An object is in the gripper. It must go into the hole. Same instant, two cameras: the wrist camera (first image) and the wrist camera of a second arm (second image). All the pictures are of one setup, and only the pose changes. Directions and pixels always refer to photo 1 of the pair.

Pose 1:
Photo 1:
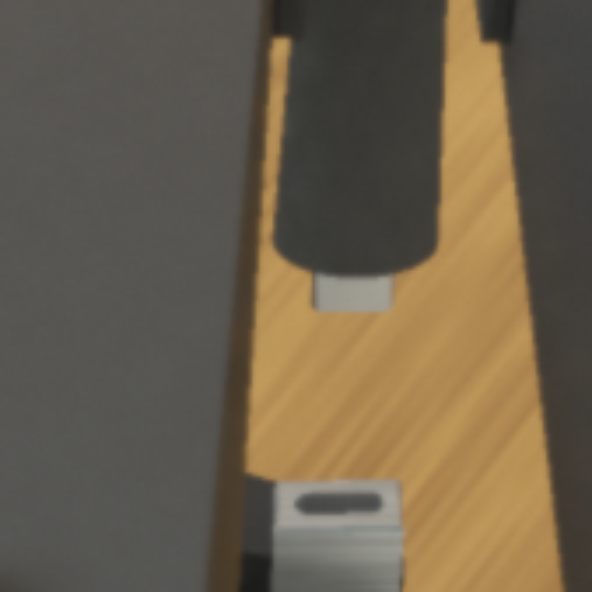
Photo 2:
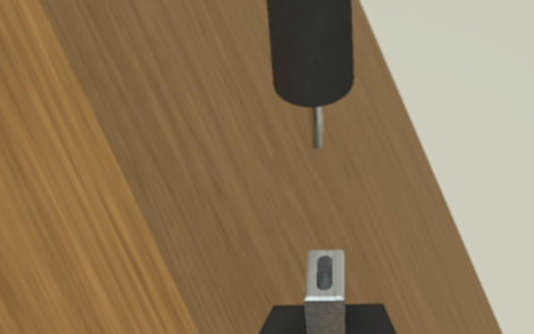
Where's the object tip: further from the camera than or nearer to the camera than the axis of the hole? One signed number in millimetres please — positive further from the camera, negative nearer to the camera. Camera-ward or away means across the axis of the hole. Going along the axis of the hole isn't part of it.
0.0
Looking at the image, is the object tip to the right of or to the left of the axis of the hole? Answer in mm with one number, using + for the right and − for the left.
0.0
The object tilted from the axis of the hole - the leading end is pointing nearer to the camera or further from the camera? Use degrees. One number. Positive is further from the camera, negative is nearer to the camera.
0
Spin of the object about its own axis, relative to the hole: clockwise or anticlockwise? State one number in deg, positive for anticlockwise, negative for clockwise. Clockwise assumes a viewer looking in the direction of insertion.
0
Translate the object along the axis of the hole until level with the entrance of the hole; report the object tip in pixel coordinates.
(339, 503)

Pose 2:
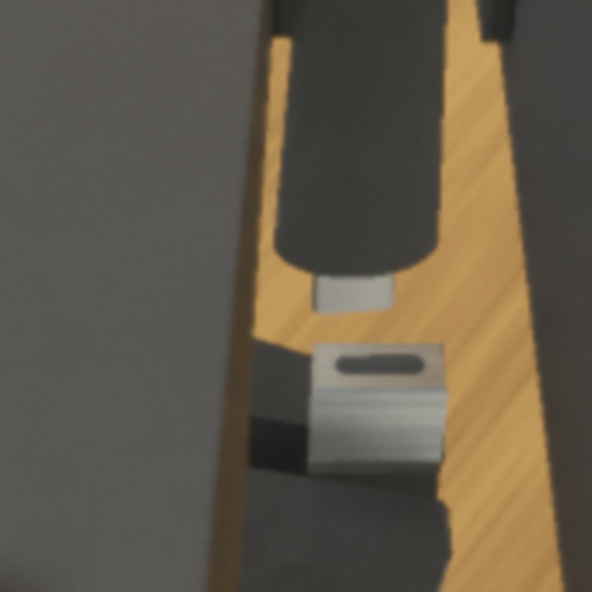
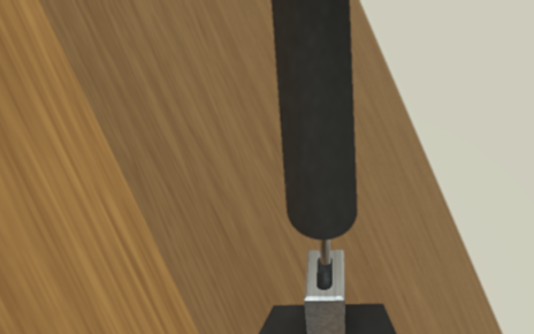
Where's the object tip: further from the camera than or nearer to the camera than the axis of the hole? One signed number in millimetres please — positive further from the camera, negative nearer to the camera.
-0.4
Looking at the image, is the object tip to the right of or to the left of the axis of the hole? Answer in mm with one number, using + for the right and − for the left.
-2.6
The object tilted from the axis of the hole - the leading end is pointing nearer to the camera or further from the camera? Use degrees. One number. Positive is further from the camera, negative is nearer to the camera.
0
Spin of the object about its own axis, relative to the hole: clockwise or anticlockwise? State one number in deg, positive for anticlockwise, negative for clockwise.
+6
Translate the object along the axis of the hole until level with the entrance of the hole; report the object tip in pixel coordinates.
(348, 367)

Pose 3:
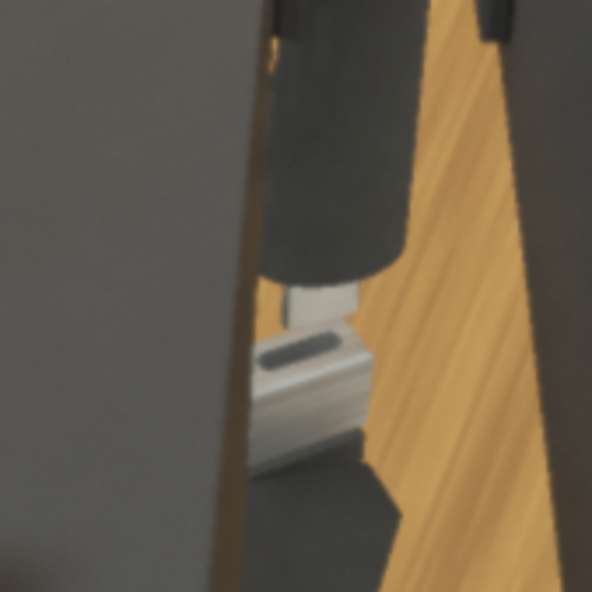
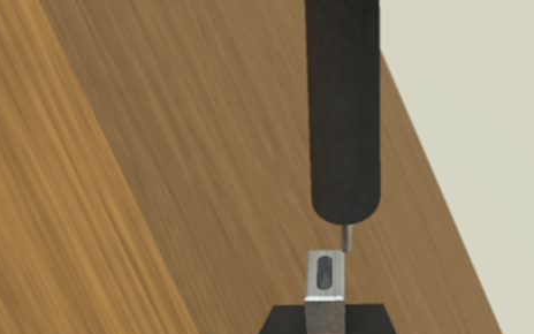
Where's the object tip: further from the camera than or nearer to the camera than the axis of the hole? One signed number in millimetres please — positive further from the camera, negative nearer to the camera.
-3.1
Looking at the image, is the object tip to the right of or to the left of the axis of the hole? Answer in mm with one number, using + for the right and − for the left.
+1.3
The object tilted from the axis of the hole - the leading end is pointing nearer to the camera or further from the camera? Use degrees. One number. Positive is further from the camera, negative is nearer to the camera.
-1
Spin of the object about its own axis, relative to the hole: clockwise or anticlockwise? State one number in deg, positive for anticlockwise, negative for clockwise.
-3
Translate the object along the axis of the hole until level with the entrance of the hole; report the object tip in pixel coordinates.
(312, 379)
